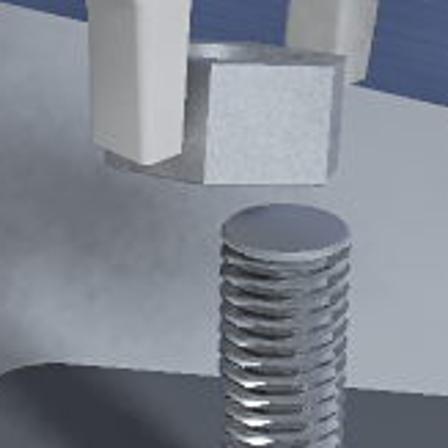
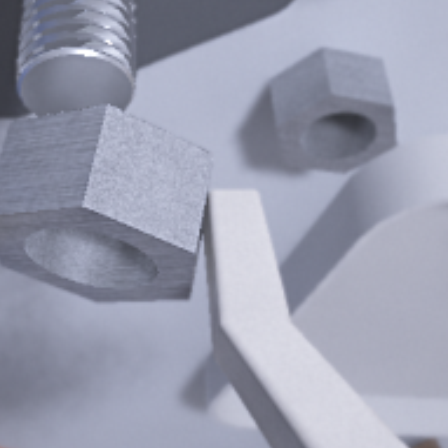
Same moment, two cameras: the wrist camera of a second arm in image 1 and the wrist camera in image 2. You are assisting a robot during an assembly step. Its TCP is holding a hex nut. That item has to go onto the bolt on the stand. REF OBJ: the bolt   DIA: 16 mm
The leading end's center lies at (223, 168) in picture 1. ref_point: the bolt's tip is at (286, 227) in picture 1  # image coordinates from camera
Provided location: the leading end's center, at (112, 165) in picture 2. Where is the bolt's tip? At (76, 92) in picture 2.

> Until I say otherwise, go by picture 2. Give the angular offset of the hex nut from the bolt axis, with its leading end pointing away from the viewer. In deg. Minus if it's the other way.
-7
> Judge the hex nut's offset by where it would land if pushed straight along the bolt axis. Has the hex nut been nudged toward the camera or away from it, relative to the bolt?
Away from it
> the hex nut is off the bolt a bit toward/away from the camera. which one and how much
away, 5.9 mm
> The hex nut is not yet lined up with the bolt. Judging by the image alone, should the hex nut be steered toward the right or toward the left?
Toward the left
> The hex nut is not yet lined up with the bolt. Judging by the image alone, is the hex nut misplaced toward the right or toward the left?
Toward the right
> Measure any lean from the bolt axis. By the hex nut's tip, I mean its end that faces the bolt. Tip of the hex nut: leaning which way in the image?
Right
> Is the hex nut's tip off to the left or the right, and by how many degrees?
The right, 12°
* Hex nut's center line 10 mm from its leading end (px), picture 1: (228, 83)
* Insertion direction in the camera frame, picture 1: [-0.02, 0.89, 0.45]
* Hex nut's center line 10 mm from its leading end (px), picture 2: (96, 234)
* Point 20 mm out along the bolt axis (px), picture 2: (74, 223)
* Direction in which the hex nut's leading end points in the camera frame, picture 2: [0.21, -0.88, 0.43]
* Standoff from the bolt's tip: 7.3 mm
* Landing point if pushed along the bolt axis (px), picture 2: (112, 120)
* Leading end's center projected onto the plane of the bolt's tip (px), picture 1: (222, 225)
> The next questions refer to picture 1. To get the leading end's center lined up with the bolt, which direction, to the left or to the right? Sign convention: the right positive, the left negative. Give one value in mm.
7.6
